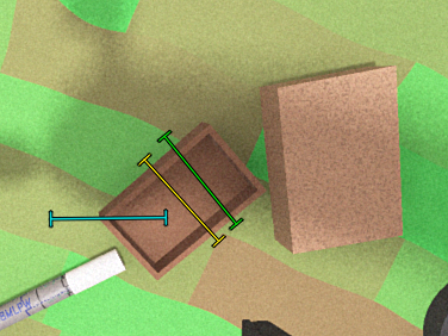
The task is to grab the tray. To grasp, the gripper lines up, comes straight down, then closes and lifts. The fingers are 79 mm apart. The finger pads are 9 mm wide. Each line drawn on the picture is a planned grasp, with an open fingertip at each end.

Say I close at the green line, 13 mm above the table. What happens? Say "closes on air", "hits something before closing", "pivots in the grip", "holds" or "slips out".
holds
